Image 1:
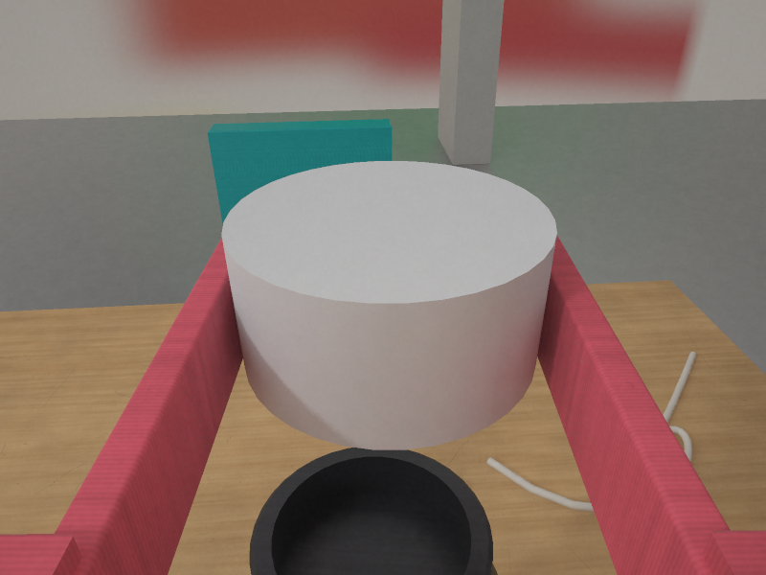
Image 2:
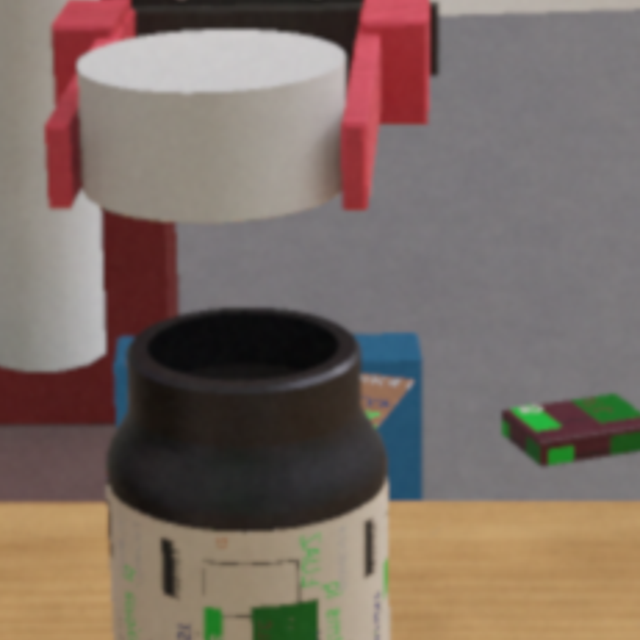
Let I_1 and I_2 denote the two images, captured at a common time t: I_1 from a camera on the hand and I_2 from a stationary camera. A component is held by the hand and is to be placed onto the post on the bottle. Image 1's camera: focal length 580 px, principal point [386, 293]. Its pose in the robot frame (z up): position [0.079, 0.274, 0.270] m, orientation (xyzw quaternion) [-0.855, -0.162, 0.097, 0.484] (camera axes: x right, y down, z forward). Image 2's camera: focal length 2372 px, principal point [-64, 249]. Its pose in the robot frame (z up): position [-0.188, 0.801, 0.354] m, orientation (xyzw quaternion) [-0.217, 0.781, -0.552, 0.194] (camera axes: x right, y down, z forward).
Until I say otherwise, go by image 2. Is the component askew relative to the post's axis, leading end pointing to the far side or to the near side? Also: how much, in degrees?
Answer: near side, 1°

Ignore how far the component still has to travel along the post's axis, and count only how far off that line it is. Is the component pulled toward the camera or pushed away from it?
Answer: pulled
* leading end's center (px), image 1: [389, 343]
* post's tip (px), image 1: [371, 531]
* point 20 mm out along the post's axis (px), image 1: [369, 467]
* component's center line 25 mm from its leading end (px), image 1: [389, 230]
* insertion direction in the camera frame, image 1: [0.01, 0.86, 0.51]
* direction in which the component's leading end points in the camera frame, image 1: [0.01, 0.85, 0.53]
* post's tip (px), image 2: [242, 345]
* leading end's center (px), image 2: [213, 184]
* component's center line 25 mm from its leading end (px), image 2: [210, 72]
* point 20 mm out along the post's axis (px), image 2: [240, 262]
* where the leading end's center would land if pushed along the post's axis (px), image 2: [218, 364]
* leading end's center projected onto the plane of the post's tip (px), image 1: [390, 487]

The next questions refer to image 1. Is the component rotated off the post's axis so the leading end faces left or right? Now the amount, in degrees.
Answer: 0°
